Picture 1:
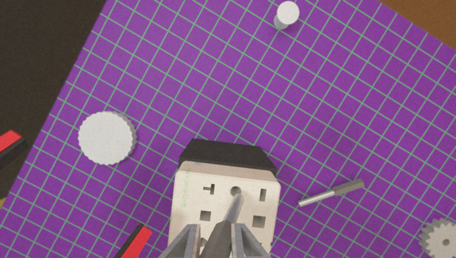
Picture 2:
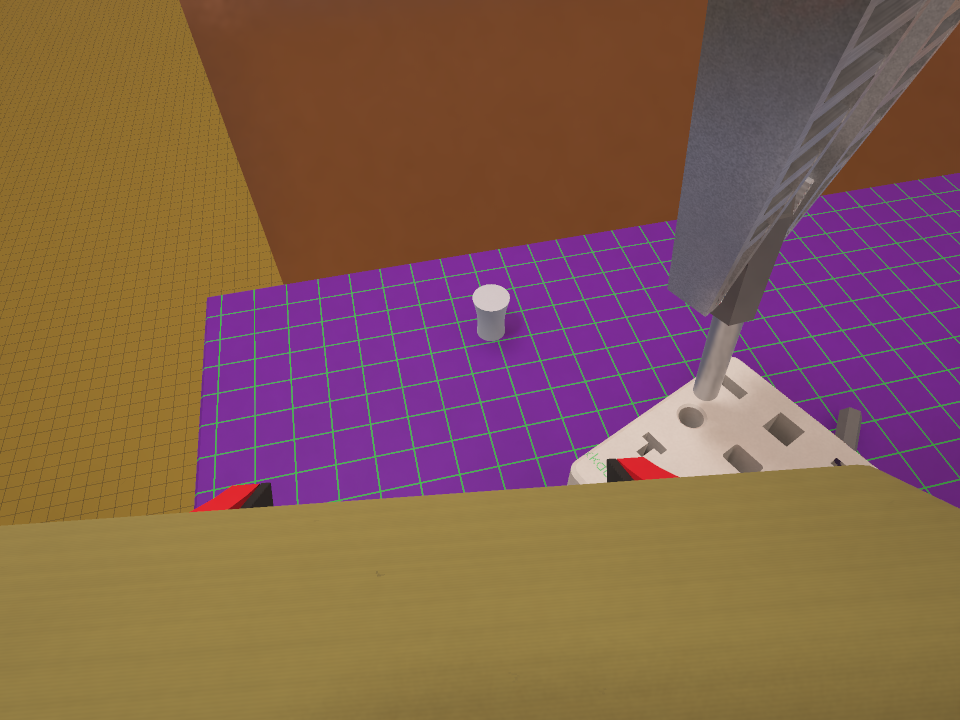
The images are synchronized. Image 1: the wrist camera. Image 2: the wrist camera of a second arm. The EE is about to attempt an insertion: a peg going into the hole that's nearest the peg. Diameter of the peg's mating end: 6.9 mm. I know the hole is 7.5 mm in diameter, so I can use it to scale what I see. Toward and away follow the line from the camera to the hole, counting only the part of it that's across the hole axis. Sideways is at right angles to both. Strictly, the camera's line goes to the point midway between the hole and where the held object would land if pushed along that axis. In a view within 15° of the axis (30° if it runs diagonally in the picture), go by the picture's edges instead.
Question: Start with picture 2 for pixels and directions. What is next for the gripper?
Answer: Swing the peg's back end 4° right and 12° farther from the camera, pivoting on its leading end. Shift the peg 1.1 mm closer to the camera. Then slide it straight in.
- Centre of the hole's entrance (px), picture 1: (235, 192)
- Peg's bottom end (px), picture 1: (238, 199)
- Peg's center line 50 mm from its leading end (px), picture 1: (222, 239)
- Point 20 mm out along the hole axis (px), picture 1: (237, 203)
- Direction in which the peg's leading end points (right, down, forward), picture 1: [0.19, -0.10, 0.98]
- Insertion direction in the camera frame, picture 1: [-0.02, -0.12, 0.99]
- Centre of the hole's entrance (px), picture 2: (691, 416)
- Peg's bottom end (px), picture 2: (705, 390)
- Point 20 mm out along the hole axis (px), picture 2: (710, 376)
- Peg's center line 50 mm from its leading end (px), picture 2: (739, 284)
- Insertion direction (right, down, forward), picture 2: [0.01, 0.62, 0.79]
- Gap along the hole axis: 12.4 mm
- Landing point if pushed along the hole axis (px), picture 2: (694, 414)
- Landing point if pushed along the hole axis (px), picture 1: (237, 192)
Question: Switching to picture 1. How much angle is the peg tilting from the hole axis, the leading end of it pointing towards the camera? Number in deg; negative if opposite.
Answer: -3
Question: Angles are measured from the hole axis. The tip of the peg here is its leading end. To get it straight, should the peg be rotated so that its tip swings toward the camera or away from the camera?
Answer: Toward the camera
